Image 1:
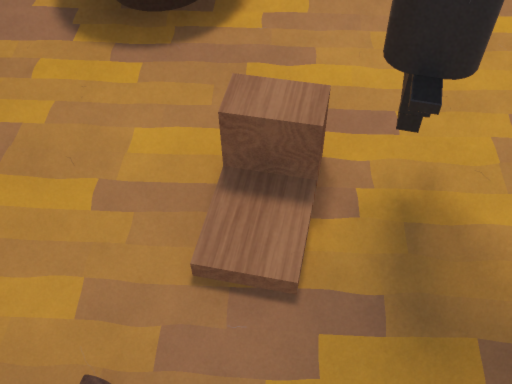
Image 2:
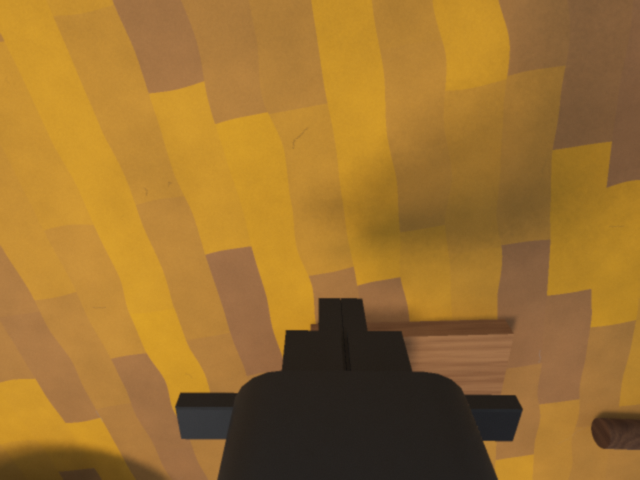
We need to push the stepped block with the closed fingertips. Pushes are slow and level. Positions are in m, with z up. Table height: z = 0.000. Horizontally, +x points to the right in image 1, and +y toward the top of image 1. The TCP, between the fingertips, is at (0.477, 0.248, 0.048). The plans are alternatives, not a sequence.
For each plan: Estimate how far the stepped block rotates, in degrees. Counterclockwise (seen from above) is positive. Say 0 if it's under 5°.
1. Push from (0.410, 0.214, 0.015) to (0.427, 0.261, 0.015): 34
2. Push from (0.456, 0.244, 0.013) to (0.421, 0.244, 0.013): 0
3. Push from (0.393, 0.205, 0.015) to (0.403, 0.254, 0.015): 0
